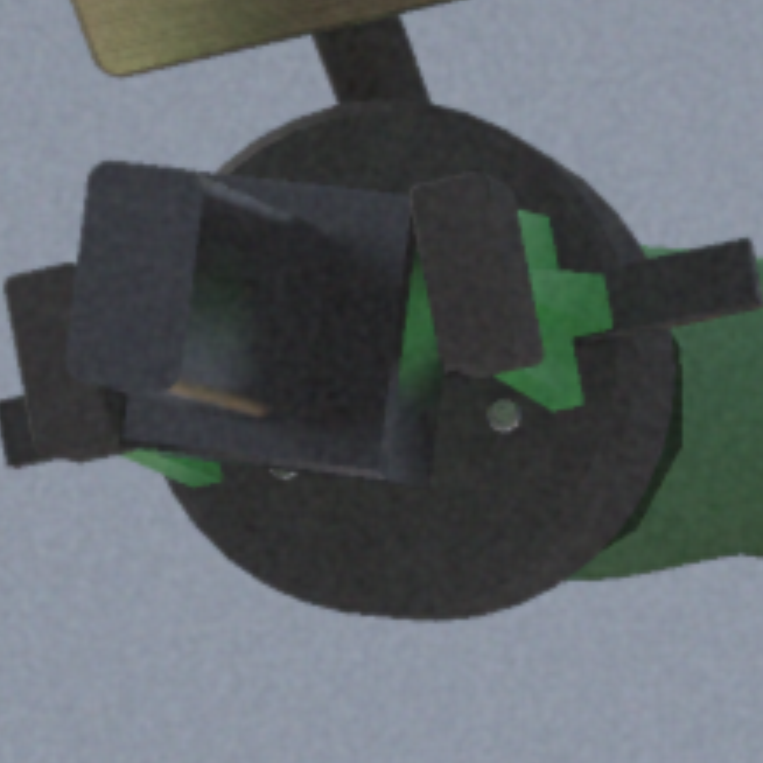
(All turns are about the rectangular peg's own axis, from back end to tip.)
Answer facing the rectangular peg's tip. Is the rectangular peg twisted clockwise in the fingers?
yes

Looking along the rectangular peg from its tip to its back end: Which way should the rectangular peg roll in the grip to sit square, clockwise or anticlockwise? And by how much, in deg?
19° anticlockwise

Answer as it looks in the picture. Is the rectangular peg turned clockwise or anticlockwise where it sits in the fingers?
clockwise

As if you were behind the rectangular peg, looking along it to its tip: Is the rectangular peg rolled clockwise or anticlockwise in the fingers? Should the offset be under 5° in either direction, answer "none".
anticlockwise
